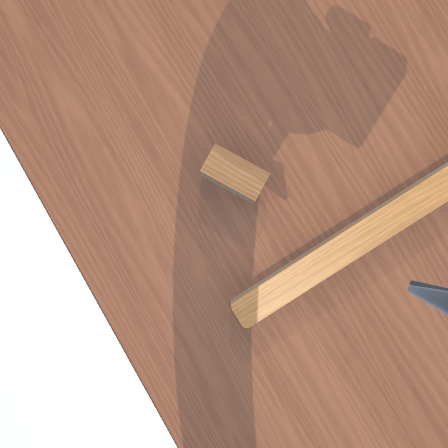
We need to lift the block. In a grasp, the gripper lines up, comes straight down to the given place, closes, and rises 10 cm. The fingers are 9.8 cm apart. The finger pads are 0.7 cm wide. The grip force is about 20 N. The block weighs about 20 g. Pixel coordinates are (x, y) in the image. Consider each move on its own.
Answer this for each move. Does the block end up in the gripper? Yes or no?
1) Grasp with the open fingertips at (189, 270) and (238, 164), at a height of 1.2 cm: No
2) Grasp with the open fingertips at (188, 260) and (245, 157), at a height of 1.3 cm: Yes
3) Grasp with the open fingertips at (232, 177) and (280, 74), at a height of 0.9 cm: No
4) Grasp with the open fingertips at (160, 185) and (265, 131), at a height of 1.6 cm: No
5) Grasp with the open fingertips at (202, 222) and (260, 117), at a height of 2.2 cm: Yes
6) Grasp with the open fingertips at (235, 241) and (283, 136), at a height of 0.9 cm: Yes
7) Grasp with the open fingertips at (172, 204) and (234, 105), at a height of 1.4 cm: No
